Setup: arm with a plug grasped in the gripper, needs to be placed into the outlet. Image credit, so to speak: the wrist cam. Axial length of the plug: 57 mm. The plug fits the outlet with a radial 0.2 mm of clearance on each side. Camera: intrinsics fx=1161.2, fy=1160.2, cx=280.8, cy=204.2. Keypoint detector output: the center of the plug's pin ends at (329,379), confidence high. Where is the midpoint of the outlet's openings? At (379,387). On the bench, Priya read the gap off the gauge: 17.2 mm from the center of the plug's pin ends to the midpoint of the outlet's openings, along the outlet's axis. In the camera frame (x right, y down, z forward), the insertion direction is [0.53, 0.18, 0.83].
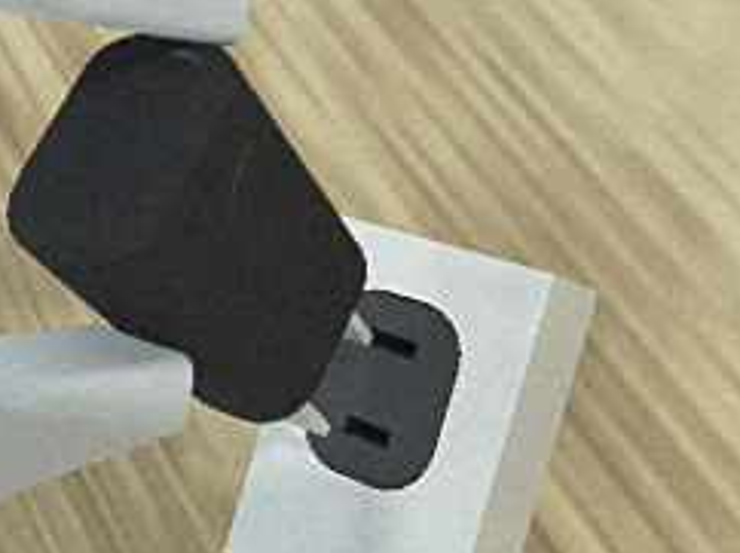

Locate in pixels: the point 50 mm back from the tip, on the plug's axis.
(143,169)
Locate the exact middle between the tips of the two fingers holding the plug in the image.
(159,190)
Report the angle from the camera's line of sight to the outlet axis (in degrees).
28°
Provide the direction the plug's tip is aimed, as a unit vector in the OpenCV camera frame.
[0.38, 0.51, 0.78]
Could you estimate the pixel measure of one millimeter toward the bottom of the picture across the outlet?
7.3
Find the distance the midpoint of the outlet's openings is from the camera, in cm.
16.4 cm
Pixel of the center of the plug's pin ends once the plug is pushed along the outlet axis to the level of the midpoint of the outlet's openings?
(391,386)
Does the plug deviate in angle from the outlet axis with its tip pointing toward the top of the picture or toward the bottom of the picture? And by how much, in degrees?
Down, 20°
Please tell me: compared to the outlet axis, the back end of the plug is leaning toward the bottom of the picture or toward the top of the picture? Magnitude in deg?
Up, 20°
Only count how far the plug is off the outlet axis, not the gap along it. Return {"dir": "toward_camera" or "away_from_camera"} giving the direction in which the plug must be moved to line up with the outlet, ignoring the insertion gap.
{"dir": "away_from_camera"}
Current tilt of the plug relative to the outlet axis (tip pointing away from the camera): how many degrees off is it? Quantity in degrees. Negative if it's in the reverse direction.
6
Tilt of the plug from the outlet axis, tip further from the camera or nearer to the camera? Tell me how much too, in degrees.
Further, 6°
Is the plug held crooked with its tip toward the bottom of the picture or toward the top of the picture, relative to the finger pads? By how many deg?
Down, 32°
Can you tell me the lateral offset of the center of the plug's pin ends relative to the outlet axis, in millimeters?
1.9 mm
